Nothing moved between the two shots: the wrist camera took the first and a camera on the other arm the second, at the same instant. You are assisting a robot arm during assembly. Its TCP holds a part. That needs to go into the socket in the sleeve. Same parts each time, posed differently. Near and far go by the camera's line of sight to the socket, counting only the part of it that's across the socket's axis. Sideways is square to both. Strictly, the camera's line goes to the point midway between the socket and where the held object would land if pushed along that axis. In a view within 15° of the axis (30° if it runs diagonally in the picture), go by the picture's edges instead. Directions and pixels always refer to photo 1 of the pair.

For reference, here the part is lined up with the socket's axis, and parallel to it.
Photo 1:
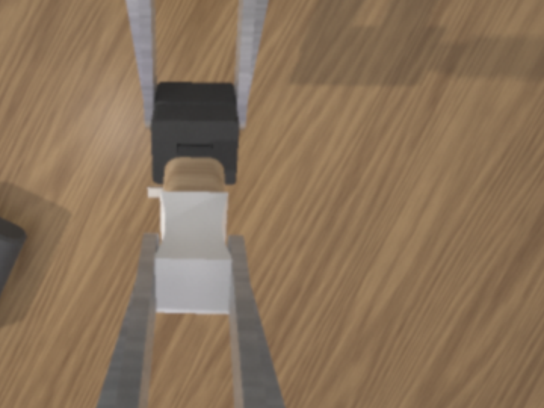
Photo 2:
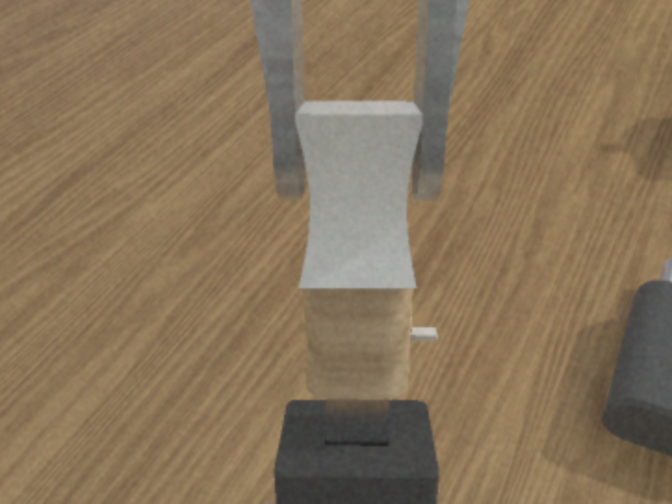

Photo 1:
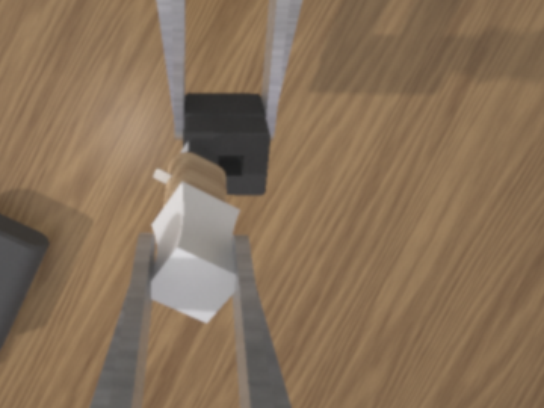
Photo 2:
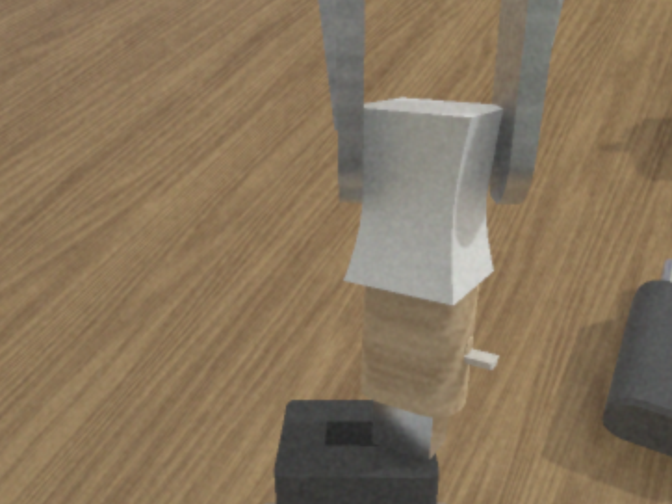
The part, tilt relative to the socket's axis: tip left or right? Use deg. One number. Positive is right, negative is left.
1.0
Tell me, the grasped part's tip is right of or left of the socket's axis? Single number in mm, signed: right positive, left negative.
-7
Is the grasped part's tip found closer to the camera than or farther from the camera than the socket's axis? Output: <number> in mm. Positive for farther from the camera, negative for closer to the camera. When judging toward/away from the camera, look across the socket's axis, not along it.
-4
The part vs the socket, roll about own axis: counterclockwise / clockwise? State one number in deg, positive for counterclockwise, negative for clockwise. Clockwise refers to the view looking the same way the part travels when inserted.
-29.6
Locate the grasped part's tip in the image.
(197, 155)
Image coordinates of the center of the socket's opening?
(225, 165)
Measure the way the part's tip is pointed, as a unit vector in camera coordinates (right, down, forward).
[0.05, -0.48, 0.87]

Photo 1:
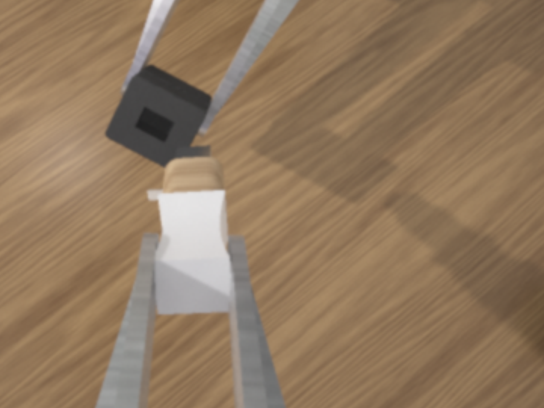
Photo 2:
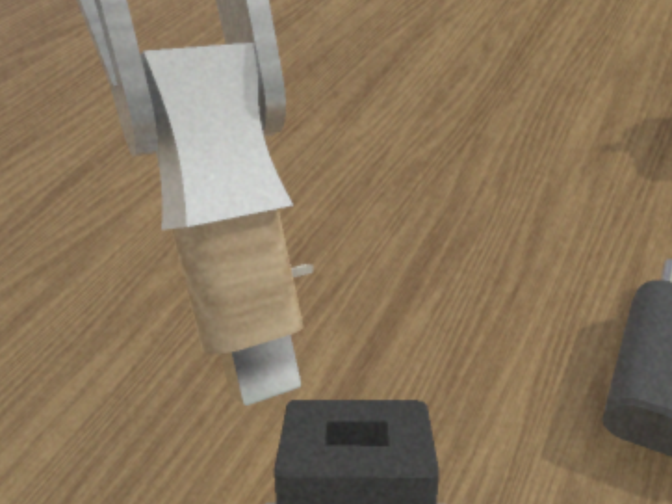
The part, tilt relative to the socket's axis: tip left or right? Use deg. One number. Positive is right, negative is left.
-10.6
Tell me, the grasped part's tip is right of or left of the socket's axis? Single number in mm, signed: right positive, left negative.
13
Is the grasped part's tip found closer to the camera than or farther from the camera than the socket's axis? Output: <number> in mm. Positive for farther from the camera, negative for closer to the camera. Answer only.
1
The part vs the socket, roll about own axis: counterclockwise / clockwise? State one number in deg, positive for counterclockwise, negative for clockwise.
31.1
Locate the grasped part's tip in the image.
(194, 155)
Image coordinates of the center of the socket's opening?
(154, 124)
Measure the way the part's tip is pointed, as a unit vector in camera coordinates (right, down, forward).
[0.03, -0.48, 0.87]

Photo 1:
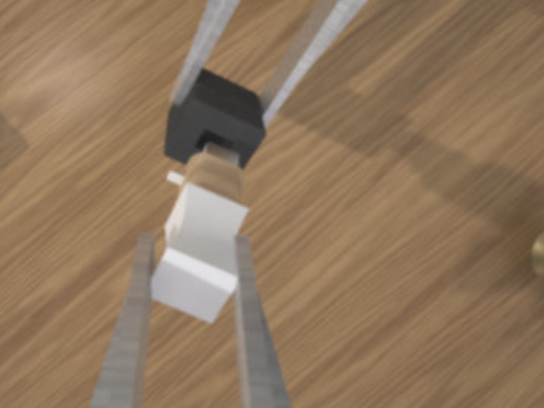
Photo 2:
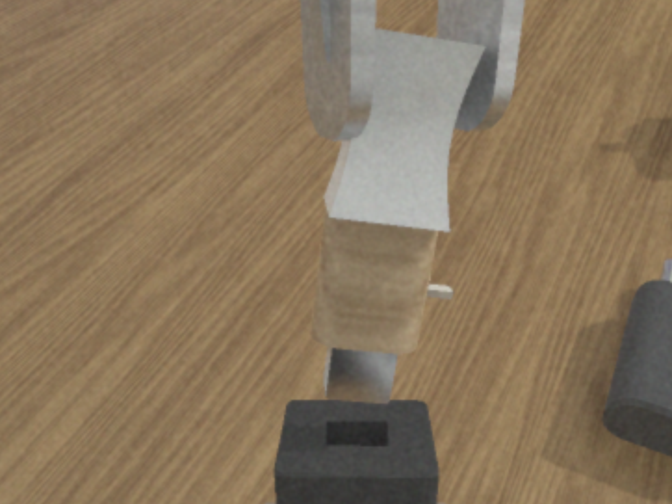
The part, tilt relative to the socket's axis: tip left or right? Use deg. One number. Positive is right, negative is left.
8.8
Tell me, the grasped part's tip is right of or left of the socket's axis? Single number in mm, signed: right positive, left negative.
1
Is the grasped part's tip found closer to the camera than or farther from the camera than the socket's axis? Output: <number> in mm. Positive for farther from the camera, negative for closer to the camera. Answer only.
-1
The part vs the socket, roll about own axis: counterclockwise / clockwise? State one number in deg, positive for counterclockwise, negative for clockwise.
5.2
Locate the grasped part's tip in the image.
(219, 155)
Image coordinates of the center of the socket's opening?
(214, 144)
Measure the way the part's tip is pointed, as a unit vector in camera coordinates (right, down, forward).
[0.18, -0.48, 0.86]

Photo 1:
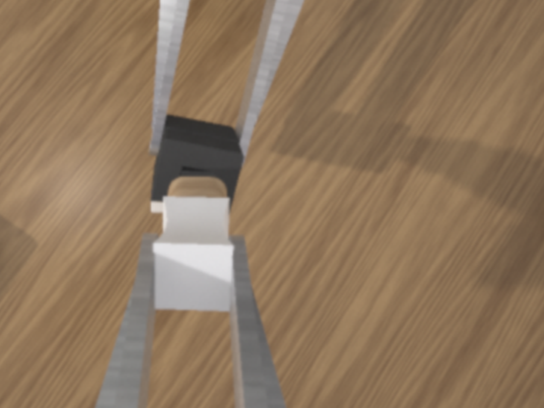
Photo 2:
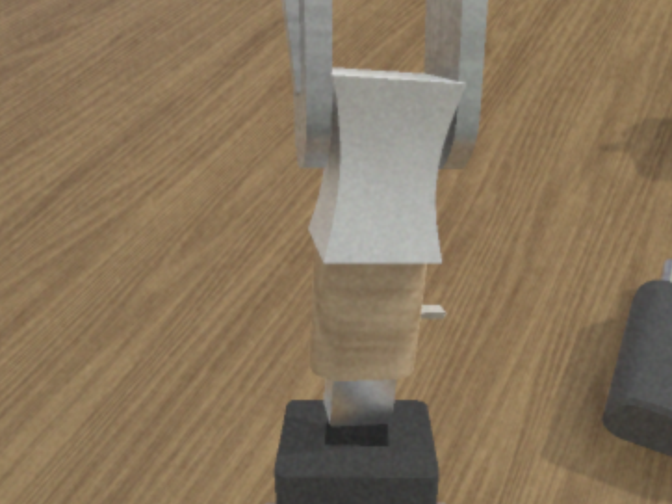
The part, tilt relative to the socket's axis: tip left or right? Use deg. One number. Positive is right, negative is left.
3.7
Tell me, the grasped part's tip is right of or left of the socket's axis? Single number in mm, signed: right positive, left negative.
0
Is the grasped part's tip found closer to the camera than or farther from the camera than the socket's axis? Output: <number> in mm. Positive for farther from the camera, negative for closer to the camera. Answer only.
-1
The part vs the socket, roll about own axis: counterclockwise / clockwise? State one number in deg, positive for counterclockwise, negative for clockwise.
11.5
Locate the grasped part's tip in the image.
(198, 181)
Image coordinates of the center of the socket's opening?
(196, 179)
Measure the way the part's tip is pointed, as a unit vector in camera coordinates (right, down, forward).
[0.05, -0.28, 0.96]

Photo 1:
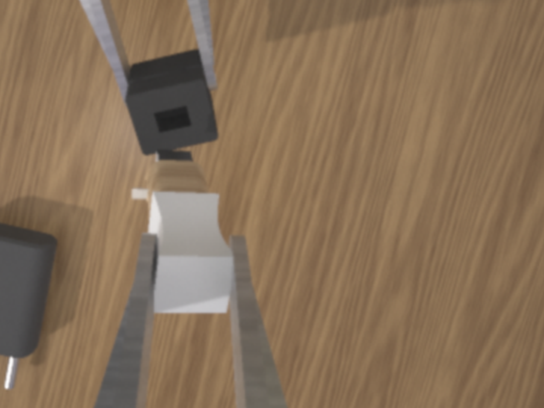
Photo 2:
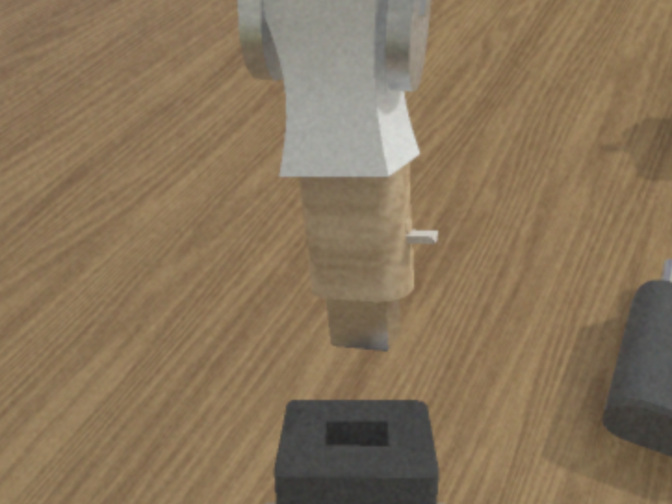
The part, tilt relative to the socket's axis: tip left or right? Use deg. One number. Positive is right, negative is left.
-4.7
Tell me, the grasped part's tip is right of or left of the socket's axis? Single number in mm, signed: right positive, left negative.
0
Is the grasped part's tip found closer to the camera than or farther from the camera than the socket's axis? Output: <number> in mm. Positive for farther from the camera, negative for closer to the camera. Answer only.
5
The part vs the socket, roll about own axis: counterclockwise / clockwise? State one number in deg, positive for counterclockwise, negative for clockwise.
-20.2
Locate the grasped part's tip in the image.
(172, 159)
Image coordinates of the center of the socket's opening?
(172, 119)
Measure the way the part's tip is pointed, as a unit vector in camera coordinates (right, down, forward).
[-0.10, -0.45, 0.89]
